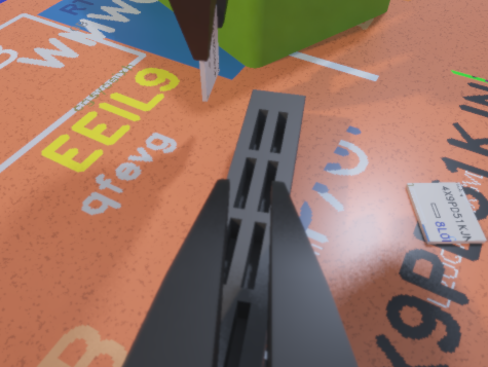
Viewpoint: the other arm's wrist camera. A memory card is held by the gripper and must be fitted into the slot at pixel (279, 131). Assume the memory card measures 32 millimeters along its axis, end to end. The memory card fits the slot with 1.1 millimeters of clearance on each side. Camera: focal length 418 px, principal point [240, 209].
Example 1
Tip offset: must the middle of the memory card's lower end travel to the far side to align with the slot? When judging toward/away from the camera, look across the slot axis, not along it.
No

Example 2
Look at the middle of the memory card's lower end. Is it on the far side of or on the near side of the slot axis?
Far side

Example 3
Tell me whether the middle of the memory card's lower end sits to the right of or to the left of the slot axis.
Left

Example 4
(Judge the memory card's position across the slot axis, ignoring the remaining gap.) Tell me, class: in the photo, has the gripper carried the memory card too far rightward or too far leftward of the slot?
It has carried it too far leftward.

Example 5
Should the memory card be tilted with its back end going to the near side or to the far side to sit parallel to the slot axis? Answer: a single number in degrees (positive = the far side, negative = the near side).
0
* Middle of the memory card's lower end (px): [211, 85]
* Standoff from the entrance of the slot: 0.1 mm
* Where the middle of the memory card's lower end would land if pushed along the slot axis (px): [211, 86]
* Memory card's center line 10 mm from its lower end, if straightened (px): [210, 66]
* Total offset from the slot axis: 43.4 mm
